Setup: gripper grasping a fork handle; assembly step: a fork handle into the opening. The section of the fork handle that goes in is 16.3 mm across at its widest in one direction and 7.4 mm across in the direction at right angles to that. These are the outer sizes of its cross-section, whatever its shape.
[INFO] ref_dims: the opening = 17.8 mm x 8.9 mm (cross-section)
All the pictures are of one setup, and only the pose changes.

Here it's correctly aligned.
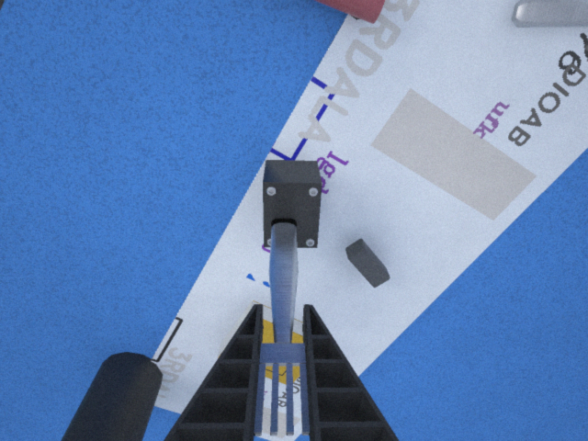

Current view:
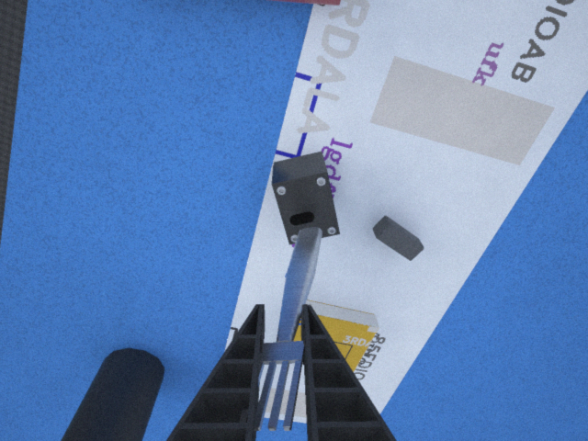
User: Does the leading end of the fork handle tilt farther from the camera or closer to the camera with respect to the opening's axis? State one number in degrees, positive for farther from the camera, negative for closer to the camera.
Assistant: 3.0
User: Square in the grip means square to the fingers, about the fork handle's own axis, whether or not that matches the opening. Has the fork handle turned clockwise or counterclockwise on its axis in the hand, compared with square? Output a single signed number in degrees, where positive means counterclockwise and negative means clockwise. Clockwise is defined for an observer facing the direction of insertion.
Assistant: 14.6
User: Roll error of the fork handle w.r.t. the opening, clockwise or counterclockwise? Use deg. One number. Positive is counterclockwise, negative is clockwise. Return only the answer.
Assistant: -0.2
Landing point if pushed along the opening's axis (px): [309, 221]

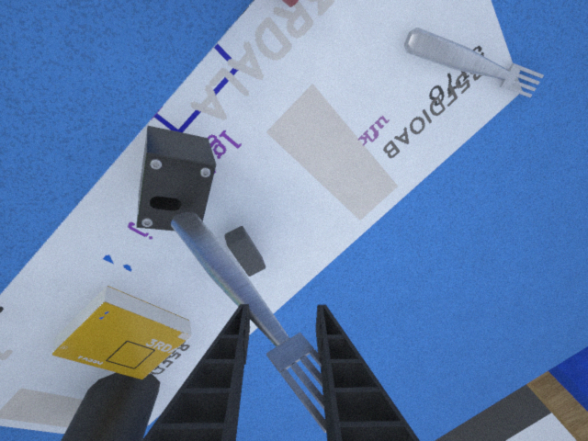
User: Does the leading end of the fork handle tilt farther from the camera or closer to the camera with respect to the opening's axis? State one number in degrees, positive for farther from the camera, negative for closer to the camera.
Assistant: -5.4
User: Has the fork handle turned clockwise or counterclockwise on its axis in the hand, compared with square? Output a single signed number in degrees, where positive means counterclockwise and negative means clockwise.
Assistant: -8.0
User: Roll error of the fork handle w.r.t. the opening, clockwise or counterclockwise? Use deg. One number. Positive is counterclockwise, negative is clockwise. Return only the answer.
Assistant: 13.6
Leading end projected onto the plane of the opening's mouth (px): [180, 210]

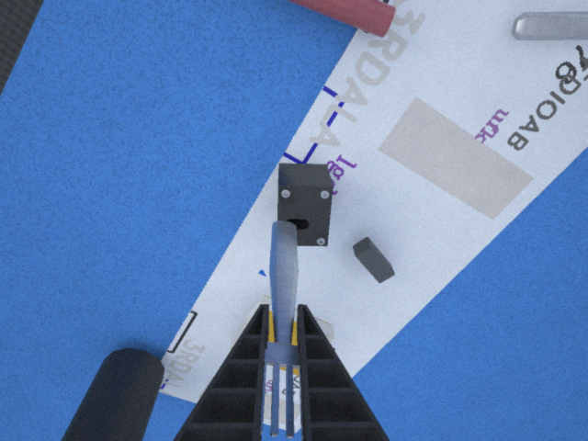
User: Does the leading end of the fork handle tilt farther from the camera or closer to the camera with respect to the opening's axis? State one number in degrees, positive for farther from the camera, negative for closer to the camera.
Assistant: 0.0
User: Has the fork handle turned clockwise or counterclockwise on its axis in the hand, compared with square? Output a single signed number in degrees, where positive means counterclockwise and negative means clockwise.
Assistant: -11.2
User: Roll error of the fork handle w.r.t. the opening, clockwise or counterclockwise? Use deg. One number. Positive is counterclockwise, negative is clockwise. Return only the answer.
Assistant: -11.2
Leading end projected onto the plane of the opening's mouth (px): [284, 212]

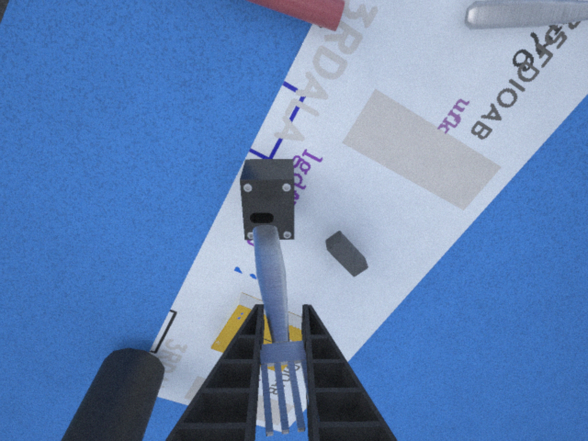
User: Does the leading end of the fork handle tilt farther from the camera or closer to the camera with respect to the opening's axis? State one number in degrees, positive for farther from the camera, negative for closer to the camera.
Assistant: 1.8
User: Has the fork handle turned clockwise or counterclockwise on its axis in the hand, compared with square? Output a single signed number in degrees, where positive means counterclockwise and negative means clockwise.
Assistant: 0.1
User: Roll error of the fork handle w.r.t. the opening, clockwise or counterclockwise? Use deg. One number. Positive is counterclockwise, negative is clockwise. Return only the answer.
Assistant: -1.8
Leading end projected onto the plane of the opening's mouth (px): [266, 211]

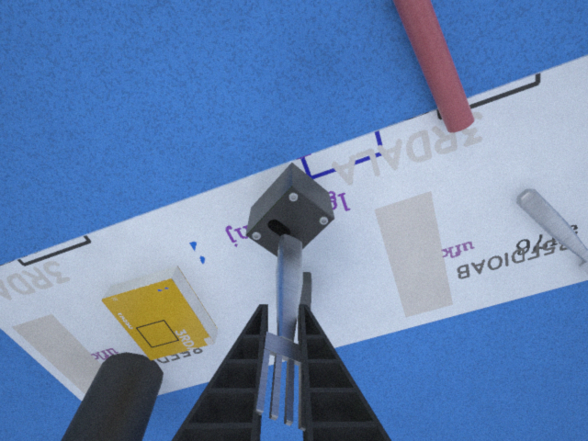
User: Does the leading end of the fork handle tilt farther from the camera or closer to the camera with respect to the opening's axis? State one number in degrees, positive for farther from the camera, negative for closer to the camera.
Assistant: 7.5
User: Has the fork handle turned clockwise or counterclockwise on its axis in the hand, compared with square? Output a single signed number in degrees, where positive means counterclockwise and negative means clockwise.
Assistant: -25.2
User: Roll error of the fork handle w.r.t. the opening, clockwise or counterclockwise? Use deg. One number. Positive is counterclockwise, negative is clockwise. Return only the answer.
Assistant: 14.2
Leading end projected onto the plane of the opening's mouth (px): [291, 237]

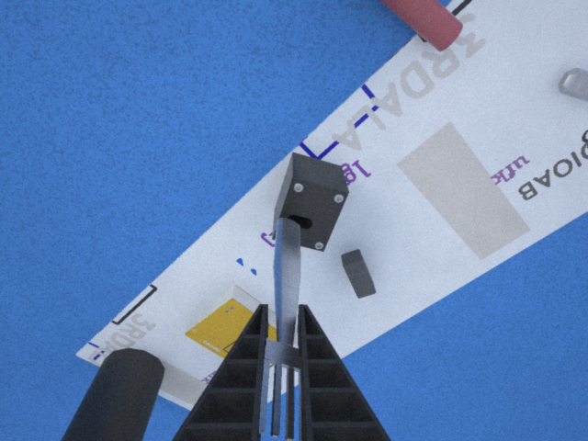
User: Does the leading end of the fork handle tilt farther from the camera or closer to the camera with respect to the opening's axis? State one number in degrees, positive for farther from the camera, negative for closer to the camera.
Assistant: 0.7
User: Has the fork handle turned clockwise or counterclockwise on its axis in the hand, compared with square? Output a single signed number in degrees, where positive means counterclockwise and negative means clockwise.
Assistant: -25.2
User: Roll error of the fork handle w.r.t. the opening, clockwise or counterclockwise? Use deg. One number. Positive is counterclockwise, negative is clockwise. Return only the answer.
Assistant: -10.1
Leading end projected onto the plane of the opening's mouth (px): [288, 221]

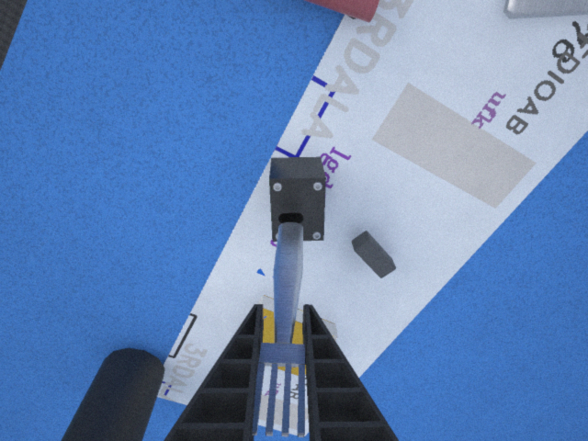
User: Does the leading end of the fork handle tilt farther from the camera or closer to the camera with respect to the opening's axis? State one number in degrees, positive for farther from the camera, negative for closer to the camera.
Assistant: -0.2
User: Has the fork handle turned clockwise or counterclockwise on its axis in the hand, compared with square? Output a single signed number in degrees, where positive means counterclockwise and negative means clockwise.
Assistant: 0.0
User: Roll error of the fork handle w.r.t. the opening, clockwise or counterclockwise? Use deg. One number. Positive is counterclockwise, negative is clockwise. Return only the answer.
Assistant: -2.4
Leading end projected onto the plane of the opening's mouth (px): [290, 216]
